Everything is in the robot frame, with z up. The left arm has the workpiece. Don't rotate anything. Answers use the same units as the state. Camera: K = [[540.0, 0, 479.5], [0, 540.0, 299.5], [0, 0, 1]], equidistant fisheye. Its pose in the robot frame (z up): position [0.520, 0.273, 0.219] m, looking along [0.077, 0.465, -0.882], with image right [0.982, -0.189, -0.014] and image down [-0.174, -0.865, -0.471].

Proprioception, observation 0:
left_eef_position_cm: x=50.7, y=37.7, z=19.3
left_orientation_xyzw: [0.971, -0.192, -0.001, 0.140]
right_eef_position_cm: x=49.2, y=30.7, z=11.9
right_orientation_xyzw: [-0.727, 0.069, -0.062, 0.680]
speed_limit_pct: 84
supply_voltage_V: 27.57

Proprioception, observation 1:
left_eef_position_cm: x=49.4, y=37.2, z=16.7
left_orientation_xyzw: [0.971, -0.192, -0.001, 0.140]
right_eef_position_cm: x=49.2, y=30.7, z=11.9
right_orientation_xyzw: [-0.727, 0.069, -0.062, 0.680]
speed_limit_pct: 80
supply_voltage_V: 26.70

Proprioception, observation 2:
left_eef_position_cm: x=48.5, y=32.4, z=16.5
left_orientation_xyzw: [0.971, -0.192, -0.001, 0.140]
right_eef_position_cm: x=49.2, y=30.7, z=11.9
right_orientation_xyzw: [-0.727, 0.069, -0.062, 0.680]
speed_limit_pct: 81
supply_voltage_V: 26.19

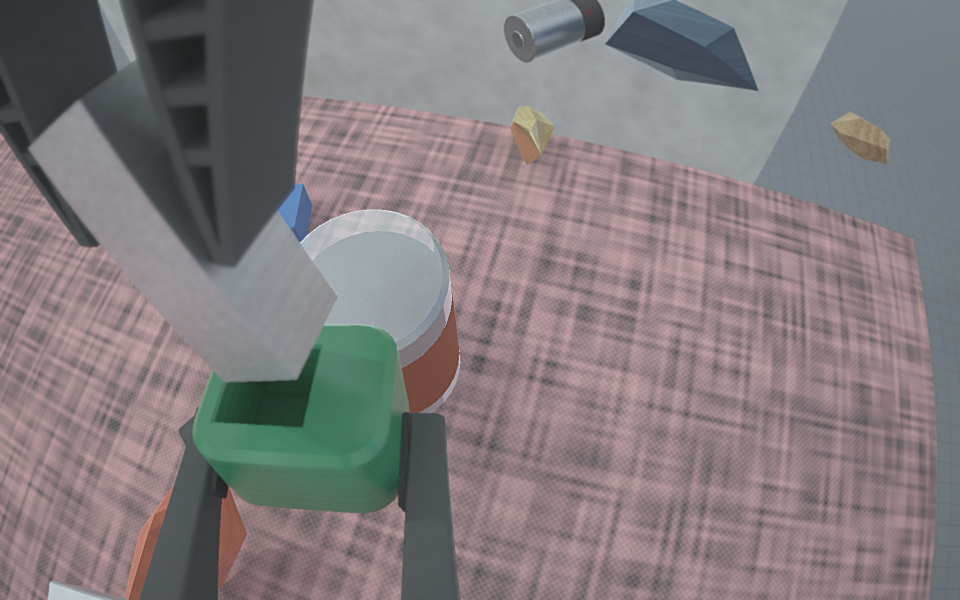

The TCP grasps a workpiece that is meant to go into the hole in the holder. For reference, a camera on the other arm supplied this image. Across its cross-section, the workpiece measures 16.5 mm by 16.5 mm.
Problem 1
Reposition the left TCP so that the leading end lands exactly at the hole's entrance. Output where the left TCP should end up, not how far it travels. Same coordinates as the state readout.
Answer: x=47.9, y=32.1, z=15.4

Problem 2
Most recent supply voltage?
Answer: 26.19 V

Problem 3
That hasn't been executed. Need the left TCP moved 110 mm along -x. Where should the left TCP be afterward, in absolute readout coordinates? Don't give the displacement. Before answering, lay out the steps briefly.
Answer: Now at x=48.5, y=32.4, z=16.5
Move by x=-11.0, y=0.0, z=0.0
x: 48.5 - 11.0 = 37.5
y: 32.4 + 0.0 = 32.4
z: 16.5 + 0.0 = 16.5
So: x=37.5, y=32.4, z=16.5
